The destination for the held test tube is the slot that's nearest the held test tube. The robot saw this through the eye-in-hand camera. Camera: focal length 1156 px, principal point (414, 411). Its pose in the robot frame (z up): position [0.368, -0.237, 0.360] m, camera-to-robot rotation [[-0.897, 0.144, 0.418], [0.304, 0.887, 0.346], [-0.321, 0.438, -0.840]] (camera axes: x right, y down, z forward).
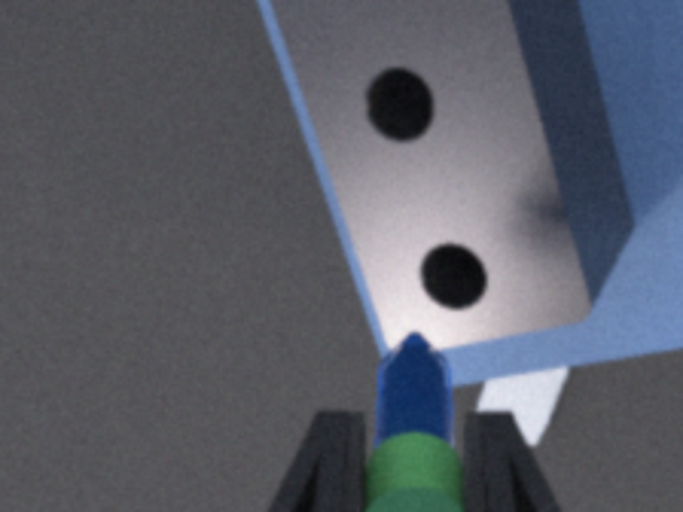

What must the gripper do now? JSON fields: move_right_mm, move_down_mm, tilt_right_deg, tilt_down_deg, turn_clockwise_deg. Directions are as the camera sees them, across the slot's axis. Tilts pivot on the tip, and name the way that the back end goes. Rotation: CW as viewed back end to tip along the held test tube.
{"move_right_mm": -1.6, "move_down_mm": -0.4, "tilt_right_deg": -18, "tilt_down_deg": -10, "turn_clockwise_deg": 0}

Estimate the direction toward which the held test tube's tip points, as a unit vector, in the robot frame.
[0.24, -0.27, -0.93]

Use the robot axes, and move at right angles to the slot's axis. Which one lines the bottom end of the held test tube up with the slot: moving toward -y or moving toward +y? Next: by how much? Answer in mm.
-y, 0.9 mm

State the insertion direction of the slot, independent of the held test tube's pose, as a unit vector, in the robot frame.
[0.00, 0.00, -1.00]

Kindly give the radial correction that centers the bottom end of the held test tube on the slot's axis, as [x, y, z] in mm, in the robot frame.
[1.4, -0.9, 0.0]

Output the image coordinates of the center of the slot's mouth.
(453, 277)

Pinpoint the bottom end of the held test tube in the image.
(414, 337)

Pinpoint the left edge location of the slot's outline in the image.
(421, 273)

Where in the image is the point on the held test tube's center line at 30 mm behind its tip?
(414, 470)

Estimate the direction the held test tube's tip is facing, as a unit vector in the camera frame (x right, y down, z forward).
[0.00, -0.61, 0.79]

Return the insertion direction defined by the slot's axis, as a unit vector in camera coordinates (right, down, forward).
[0.32, -0.44, 0.84]

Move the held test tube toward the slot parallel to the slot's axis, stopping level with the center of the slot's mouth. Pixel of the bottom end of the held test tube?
(462, 280)
